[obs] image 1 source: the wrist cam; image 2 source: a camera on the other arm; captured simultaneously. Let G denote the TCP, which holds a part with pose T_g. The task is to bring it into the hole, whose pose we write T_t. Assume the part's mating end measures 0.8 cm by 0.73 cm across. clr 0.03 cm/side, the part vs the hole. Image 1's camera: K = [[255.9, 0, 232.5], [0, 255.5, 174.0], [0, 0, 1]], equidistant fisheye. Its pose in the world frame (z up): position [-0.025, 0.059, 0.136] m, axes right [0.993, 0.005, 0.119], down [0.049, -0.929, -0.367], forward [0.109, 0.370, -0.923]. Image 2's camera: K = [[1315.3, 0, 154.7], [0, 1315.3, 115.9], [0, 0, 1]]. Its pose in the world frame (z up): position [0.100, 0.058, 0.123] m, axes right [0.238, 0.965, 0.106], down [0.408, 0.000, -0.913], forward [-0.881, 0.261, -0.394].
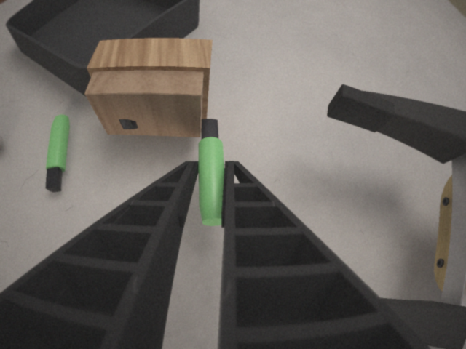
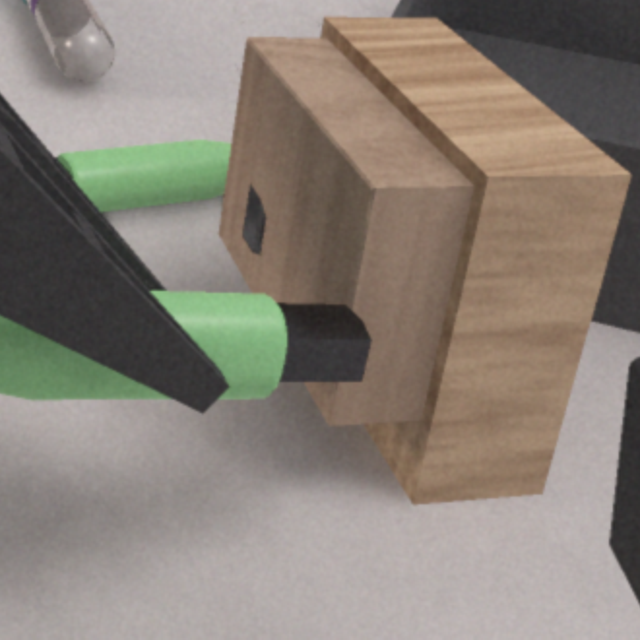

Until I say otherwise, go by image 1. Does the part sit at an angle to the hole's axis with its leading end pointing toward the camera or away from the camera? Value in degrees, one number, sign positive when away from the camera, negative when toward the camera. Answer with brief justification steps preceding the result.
If it were straight, the part would be seen about 57° from end-on
It's seen about 51° from end-on
Its tail end leans 57 - 51 = 6° toward the camera, so its leading end points away from the camera
So: 6

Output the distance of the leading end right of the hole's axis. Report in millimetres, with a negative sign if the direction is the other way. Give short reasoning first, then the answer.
Leading end at (210, 123), hole at (128, 124)
Gap along the axis ≈ 0.7 mm
Pushed straight in, it lands at (210, 122)
Its miss has a component of 80.4 px right
Scale that way ≈ 2.09 px/mm
Offset = 80.4 / 2.09 = 38.5 mm
So: 38.5

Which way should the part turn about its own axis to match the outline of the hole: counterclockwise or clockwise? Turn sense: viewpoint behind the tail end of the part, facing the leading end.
clockwise

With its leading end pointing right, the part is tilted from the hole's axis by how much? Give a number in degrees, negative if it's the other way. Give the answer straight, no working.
-3
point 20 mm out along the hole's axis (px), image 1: (121, 161)
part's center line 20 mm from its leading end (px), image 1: (211, 160)
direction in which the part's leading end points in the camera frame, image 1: [-0.07, -0.88, 0.46]
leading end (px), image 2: (354, 347)
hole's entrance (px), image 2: (254, 222)
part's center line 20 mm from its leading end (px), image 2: (204, 345)
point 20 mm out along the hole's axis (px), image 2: (125, 225)
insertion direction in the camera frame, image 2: [0.97, 0.00, 0.26]
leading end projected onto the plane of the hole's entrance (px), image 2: (359, 346)

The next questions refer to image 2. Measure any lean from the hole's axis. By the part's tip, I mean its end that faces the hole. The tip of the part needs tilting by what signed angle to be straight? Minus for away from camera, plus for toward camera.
+6°

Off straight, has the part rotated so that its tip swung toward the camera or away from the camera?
Away from the camera
